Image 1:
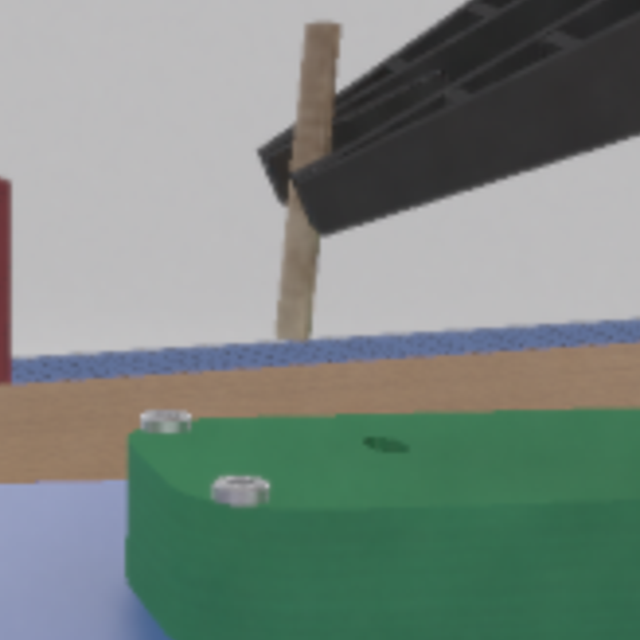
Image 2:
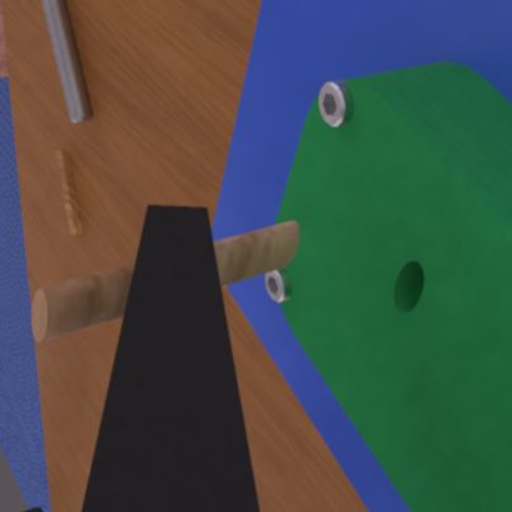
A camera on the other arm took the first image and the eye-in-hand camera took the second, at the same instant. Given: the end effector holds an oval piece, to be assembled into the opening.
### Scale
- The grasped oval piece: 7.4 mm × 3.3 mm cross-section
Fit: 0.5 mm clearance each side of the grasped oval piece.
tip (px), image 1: [292, 339]
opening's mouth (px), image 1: [386, 445]
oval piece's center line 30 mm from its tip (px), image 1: [320, 50]
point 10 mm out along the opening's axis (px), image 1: [389, 352]
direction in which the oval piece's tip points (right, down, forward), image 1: [-0.09, 0.99, 0.10]
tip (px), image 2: [287, 244]
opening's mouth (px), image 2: [408, 287]
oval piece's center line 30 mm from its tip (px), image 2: [62, 309]
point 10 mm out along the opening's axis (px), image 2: [340, 309]
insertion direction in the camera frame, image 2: [0.88, -0.26, 0.41]
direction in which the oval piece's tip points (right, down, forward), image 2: [0.81, -0.26, 0.53]
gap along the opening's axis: 11.4 mm
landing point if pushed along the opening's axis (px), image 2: [364, 224]
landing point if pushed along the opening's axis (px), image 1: [289, 446]
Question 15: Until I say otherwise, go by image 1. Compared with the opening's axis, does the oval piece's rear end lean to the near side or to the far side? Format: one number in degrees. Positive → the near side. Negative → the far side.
-7.4
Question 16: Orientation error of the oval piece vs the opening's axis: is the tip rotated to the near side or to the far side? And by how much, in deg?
near side, 7.4°
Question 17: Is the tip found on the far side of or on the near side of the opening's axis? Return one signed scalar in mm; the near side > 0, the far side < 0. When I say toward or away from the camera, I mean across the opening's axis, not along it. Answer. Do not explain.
2.2
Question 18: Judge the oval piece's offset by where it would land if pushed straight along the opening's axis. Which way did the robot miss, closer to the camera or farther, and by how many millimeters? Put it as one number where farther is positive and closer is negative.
-2.2 mm
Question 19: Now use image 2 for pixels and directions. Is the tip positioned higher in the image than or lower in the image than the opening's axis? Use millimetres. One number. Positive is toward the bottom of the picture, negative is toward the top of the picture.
-9.0
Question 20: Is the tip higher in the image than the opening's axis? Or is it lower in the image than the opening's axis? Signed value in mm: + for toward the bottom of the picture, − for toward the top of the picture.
-9.0
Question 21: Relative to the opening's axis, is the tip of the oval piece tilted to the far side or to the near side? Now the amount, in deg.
far side, 8.2°
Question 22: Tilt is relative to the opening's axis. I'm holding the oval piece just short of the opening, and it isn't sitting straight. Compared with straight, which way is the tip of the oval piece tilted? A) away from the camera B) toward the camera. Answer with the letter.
A
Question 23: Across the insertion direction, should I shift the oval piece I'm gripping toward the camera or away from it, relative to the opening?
I should shift it toward the camera.
